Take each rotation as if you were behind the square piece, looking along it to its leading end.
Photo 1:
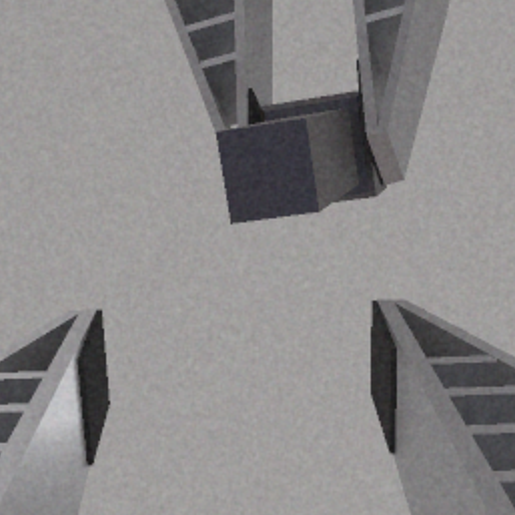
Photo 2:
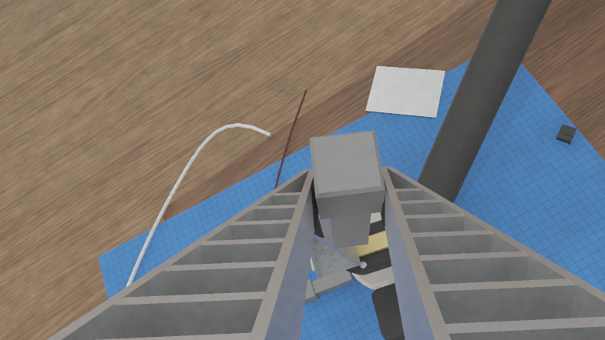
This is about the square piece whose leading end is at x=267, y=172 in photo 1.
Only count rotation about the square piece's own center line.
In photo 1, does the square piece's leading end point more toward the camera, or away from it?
Toward
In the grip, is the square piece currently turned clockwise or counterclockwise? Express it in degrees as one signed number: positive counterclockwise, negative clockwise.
5.4
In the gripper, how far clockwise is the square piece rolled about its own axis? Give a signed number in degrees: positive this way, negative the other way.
-5.4
